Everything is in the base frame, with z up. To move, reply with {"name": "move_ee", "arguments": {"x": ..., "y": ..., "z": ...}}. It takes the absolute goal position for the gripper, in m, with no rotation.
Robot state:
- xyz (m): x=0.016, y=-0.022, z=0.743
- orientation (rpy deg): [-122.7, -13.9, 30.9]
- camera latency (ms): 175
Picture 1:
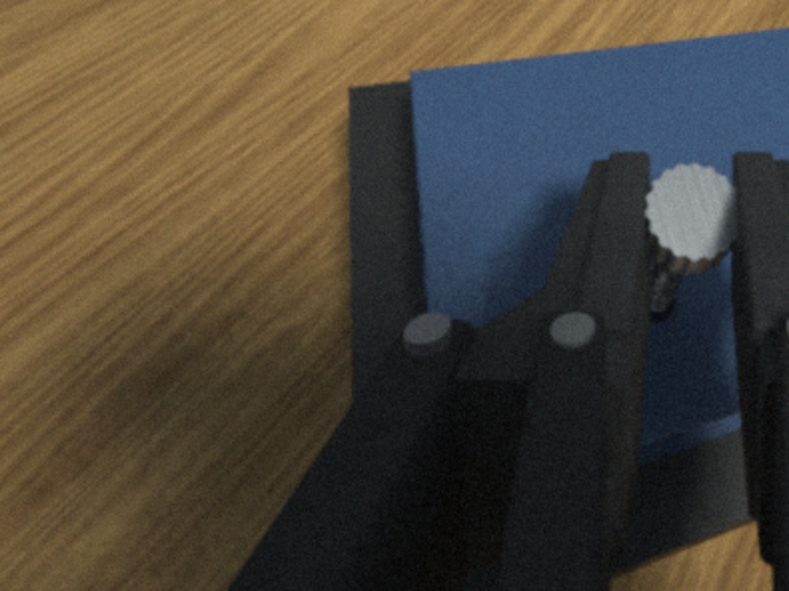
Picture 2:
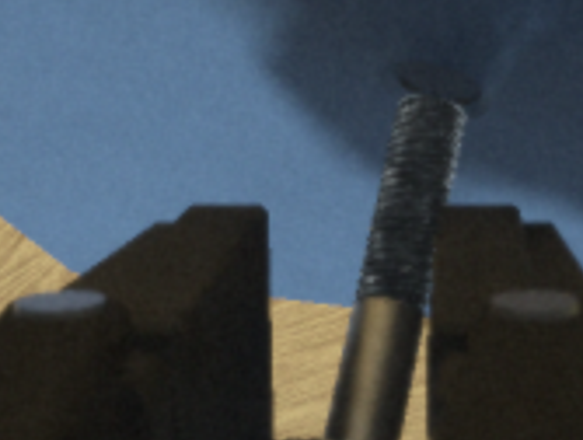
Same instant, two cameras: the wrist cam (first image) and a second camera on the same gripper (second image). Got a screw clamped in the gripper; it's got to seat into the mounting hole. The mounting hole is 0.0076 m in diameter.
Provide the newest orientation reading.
[-122.7, -13.9, 30.9]
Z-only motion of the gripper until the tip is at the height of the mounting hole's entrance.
{"name": "move_ee", "arguments": {"x": 0.016, "y": -0.022, "z": 0.742}}
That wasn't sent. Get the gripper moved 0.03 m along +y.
{"name": "move_ee", "arguments": {"x": 0.016, "y": 0.008, "z": 0.743}}
